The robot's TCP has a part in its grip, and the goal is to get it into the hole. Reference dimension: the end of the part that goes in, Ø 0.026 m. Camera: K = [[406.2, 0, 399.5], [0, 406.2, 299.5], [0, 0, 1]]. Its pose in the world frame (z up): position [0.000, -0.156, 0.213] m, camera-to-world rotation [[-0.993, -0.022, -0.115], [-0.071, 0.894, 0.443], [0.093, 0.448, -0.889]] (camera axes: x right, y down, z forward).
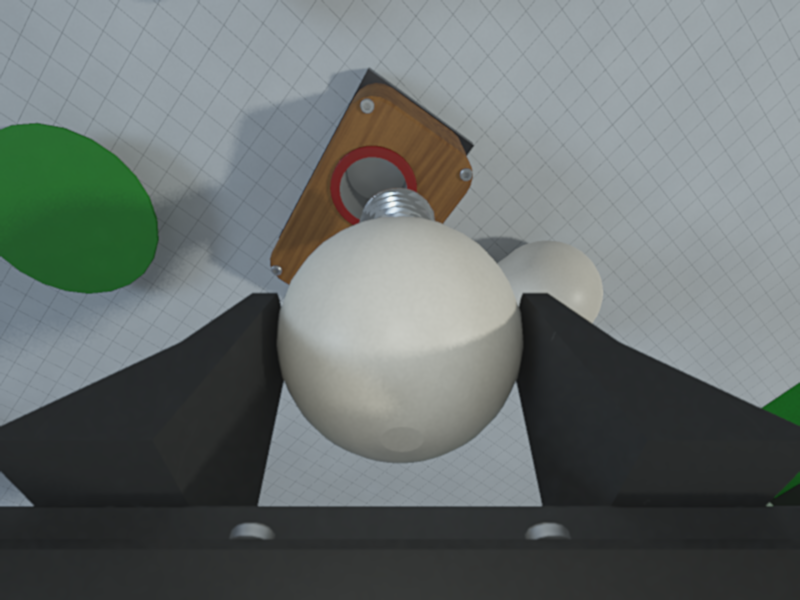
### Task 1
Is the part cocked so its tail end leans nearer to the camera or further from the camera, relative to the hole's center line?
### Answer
further
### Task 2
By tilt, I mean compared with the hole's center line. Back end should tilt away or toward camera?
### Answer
toward
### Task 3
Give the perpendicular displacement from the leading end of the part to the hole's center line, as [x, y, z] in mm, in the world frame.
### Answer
[9.7, -0.1, -0.8]
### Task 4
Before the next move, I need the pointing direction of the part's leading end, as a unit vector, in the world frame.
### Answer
[-0.06, -0.20, -0.98]
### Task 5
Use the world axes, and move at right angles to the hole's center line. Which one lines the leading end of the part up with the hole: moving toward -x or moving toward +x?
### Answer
+x
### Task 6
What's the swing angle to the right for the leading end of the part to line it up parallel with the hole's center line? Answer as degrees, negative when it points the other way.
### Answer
1
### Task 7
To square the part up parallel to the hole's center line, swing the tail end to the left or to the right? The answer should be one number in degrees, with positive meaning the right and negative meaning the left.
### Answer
-1
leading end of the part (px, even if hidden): [397, 221]
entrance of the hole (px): [373, 191]
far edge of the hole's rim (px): [371, 222]
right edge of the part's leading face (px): [430, 224]
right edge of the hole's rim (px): [407, 194]
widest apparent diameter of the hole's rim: 68 px
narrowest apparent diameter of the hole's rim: 64 px
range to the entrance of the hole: 16.9 cm
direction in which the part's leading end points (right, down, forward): [-0.01, -0.61, 0.79]
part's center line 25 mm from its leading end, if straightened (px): [397, 256]
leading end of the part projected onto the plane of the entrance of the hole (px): [397, 193]
